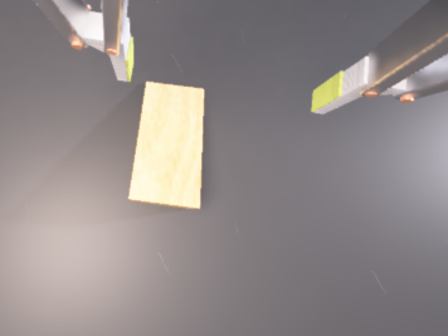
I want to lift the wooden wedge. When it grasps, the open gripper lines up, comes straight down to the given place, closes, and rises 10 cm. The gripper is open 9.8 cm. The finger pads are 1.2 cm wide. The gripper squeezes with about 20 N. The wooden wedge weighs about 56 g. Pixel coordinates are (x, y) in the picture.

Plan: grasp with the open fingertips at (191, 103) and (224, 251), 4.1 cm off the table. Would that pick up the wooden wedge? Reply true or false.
false
